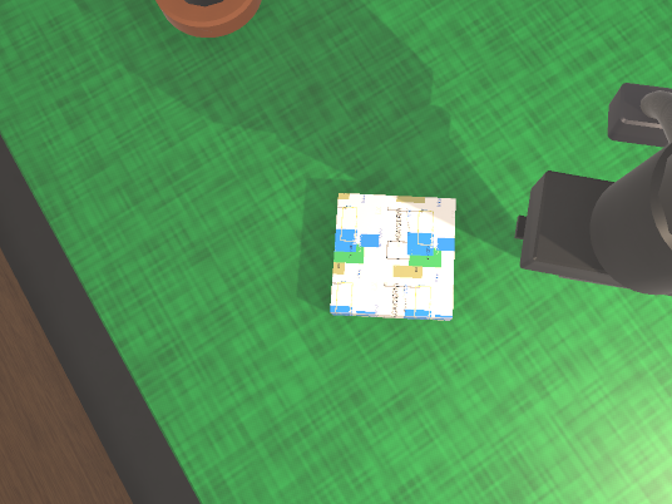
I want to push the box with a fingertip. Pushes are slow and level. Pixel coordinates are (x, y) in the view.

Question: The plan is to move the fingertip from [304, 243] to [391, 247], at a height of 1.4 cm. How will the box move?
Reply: It slides, and turns clockwise by about 10° (seen from above).
